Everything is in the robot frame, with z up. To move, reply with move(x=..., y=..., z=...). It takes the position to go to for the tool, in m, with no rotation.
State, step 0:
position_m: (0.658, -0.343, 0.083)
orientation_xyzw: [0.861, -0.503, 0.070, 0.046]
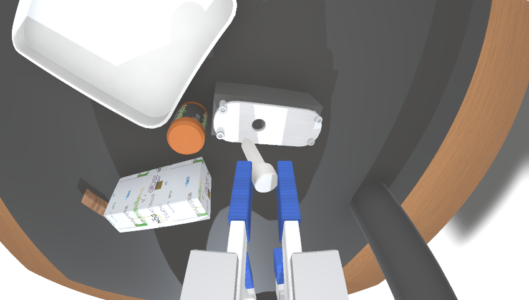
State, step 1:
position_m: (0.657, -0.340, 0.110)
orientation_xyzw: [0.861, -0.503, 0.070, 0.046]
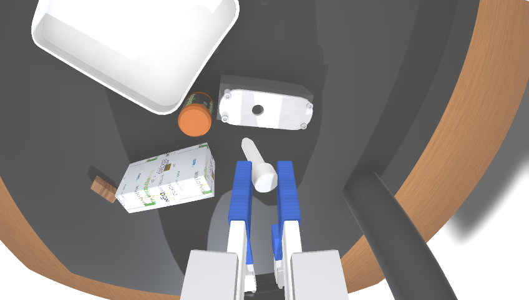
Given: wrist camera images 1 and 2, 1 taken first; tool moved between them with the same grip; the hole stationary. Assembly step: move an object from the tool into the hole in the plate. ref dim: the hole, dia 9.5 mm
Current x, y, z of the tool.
(0.657, -0.340, 0.110)
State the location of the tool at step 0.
(0.658, -0.343, 0.083)
